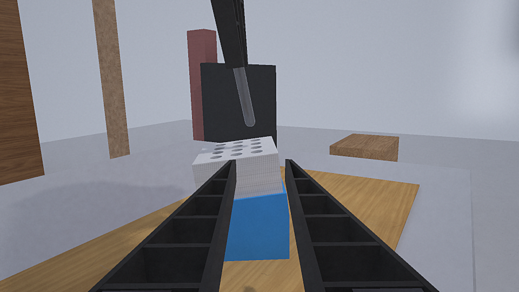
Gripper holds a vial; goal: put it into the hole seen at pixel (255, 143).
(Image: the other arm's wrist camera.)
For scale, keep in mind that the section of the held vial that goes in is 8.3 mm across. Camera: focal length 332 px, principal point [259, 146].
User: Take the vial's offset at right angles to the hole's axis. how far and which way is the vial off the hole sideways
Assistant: 1.9 mm left
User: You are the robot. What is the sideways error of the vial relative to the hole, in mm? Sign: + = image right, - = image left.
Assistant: -1.9 mm
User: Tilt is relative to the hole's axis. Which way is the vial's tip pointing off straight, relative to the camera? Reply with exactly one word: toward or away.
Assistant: away
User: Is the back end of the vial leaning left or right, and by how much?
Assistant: Left, 3.7°
